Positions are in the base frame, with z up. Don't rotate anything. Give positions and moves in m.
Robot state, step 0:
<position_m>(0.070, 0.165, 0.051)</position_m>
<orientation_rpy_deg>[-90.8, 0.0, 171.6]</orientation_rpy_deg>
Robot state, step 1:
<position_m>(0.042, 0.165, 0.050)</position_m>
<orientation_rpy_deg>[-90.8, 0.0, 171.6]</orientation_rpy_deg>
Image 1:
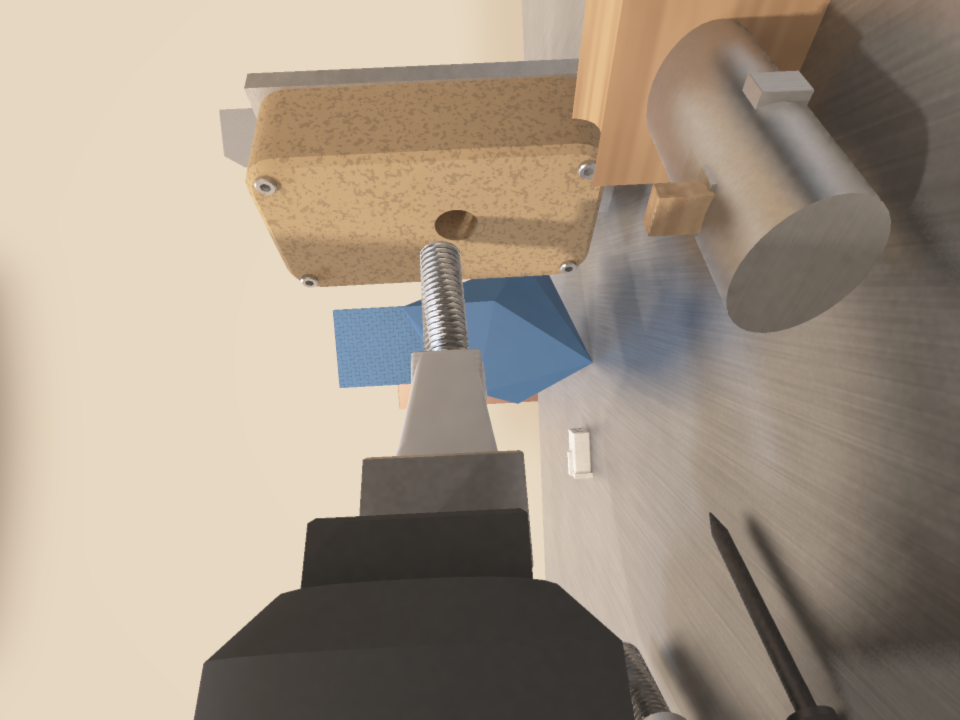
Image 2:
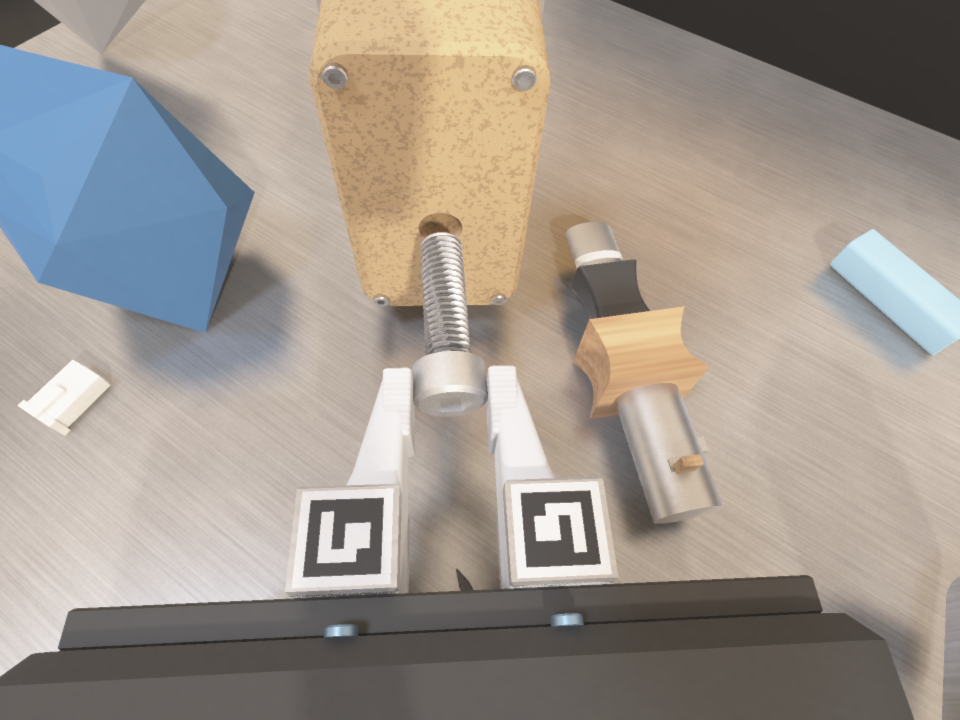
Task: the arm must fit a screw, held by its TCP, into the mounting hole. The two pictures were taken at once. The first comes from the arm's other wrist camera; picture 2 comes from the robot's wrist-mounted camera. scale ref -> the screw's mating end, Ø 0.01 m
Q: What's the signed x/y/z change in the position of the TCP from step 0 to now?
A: (-0.028, 0.000, -0.001)
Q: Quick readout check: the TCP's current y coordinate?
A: 0.165 m
